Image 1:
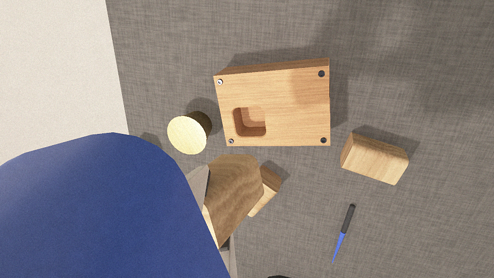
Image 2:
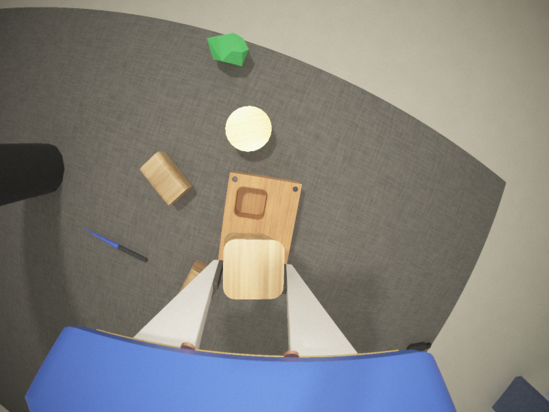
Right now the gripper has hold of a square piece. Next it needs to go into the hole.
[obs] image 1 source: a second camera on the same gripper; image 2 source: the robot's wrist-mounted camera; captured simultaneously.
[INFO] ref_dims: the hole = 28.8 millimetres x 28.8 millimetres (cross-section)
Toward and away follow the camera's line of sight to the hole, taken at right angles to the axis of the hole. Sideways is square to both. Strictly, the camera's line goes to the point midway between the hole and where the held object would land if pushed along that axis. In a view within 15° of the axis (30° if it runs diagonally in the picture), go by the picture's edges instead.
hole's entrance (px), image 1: (249, 122)
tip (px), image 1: (240, 175)
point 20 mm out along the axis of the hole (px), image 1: (243, 132)
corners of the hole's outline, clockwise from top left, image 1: (231, 108), (262, 106), (266, 136), (236, 137)
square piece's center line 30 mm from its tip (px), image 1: (211, 203)
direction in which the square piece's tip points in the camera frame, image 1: [0.48, -0.36, 0.80]
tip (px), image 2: (246, 255)
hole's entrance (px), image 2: (250, 203)
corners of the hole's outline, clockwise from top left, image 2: (237, 186), (268, 191), (263, 220), (233, 216)
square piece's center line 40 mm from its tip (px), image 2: (252, 266)
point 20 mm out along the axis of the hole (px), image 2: (250, 207)
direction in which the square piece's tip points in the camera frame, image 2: [-0.20, 0.03, 0.98]
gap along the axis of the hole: 8.77 cm
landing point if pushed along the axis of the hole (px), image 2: (249, 222)
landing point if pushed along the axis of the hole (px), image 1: (269, 119)
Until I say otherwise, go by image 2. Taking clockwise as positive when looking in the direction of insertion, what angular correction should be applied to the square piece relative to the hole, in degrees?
7°
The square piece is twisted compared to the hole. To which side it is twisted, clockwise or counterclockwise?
Counterclockwise
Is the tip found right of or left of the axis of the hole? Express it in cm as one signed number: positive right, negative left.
-0.11
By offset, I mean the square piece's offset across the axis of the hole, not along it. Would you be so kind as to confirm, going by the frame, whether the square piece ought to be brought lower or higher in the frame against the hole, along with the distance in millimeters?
Higher, 18.6 mm
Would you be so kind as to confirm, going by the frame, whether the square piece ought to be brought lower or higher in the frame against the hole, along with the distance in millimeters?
Higher, 18.6 mm
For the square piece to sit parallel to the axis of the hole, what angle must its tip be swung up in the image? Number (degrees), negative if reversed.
12
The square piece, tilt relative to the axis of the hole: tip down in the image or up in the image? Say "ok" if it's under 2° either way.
down
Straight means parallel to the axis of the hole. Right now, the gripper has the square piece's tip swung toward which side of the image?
Left
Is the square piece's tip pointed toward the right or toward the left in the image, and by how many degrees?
Toward the left, 7°
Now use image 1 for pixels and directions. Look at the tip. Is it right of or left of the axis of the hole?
right
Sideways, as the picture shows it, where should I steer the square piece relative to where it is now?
Further left
